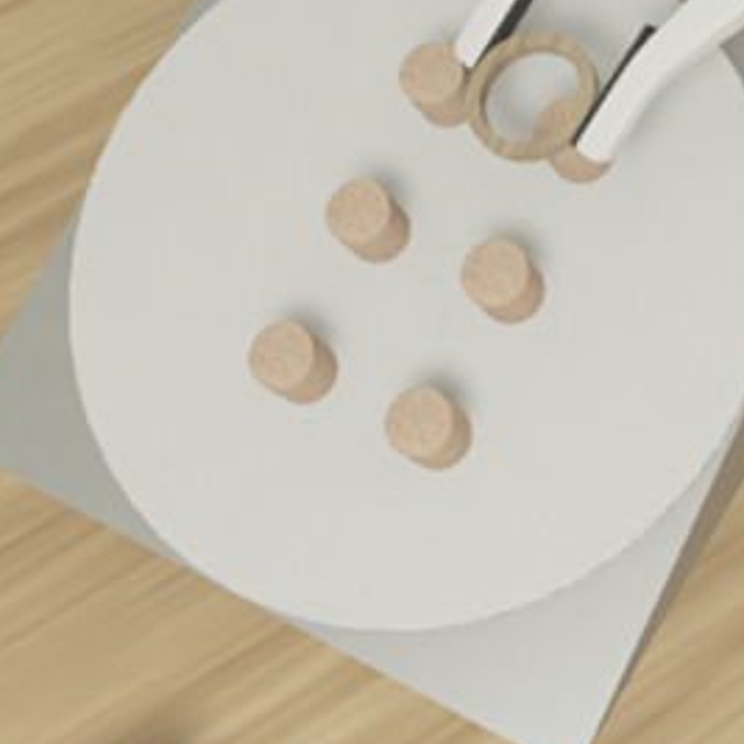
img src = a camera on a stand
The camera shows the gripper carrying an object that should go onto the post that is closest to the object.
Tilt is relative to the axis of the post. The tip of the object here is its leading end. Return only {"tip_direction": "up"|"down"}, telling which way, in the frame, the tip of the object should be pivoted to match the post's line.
{"tip_direction": "up"}

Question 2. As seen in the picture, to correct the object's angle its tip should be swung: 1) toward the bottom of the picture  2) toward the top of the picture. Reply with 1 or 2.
2

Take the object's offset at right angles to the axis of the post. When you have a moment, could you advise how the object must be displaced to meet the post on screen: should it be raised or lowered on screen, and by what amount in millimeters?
Lowered, 5.8 mm

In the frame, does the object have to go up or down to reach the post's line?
It has to go down in the frame.

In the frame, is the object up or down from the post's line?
It's up from the line in the frame.

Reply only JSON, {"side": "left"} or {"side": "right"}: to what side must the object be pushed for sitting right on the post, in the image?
{"side": "right"}

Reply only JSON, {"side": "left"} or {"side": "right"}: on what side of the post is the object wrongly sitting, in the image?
{"side": "left"}

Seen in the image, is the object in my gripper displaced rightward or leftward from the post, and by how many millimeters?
Leftward, 6.3 mm

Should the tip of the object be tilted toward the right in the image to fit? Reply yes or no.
no
